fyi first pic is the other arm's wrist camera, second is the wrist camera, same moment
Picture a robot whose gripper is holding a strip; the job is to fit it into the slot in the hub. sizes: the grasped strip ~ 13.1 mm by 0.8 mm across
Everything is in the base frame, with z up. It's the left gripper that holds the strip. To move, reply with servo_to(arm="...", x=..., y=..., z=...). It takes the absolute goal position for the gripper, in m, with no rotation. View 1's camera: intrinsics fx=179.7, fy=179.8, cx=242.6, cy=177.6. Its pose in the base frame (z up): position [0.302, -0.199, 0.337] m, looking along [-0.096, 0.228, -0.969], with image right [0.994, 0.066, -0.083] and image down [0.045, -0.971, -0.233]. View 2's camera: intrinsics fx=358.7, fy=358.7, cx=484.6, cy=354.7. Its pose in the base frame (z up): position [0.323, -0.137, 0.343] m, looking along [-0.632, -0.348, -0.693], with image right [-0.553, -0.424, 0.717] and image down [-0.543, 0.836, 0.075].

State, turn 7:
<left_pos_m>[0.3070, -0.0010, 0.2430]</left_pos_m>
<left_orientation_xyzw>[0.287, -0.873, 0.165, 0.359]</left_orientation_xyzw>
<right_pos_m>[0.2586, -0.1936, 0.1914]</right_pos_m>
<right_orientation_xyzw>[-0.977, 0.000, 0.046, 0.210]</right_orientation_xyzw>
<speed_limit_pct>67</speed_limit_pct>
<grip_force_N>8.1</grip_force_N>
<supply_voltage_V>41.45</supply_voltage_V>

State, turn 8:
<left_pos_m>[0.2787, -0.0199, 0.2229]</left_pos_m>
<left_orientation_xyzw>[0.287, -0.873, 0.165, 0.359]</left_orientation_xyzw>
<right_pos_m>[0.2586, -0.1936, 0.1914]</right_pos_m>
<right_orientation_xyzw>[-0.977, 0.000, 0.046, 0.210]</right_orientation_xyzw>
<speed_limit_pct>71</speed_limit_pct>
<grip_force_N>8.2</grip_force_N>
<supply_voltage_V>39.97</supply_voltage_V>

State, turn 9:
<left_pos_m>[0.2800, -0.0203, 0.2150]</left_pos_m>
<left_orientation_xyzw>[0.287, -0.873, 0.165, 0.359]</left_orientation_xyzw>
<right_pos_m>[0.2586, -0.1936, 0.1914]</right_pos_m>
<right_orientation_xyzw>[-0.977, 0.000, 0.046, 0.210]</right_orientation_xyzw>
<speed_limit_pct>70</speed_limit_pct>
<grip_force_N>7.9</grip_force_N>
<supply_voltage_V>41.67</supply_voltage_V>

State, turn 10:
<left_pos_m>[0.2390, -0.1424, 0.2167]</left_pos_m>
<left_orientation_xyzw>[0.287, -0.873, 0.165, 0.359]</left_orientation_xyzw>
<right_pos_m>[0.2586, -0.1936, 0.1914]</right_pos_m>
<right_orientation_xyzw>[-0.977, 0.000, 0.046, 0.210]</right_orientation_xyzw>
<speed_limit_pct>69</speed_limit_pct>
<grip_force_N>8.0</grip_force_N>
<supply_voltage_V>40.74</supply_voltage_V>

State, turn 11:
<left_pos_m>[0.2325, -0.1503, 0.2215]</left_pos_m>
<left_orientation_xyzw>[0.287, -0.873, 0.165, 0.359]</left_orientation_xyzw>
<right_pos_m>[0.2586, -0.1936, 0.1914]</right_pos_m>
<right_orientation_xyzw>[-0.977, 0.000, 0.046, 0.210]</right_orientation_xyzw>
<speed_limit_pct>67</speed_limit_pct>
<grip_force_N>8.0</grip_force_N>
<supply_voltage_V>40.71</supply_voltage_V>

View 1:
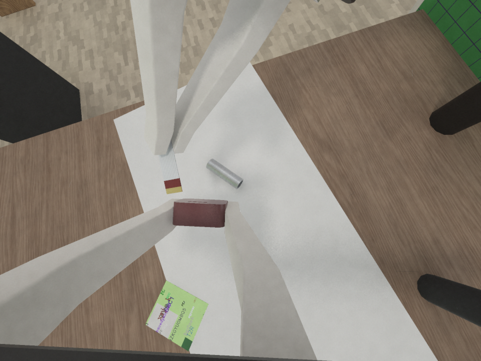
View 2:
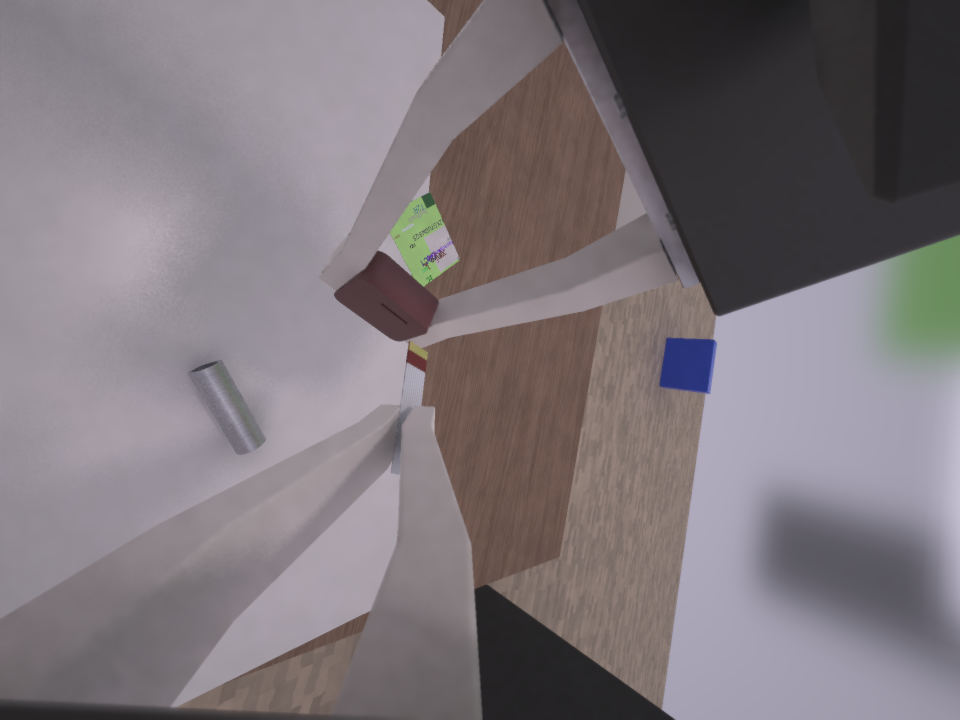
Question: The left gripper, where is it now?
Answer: [0.2325, -0.1503, 0.2215]
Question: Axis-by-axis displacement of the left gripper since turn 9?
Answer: [-0.0475, -0.1300, 0.0065]
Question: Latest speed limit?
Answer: 67%
